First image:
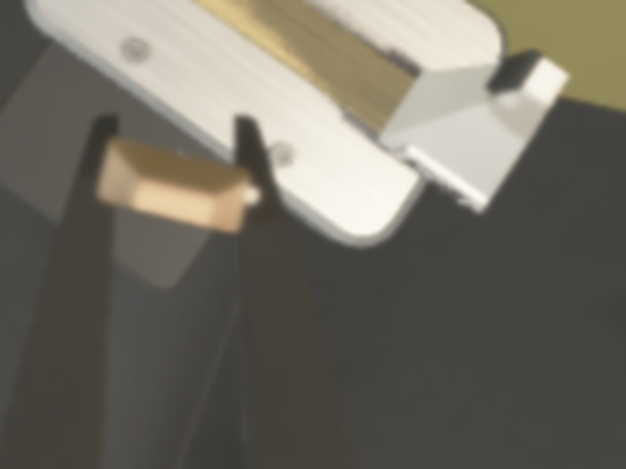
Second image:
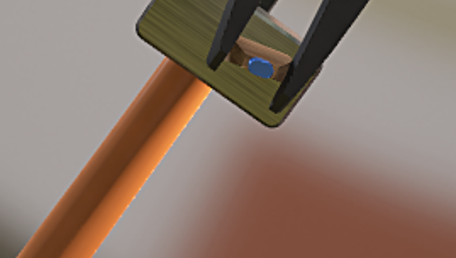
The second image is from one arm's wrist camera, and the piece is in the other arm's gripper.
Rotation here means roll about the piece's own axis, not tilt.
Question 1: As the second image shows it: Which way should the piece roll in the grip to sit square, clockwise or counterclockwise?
clockwise
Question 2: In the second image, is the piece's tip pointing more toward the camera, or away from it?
toward
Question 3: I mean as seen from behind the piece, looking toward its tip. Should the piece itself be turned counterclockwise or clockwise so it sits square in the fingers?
counterclockwise
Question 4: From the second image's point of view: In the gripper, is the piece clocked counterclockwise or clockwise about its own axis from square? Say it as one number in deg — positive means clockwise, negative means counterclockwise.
-13
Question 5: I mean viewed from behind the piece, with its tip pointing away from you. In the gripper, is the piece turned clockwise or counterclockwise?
clockwise
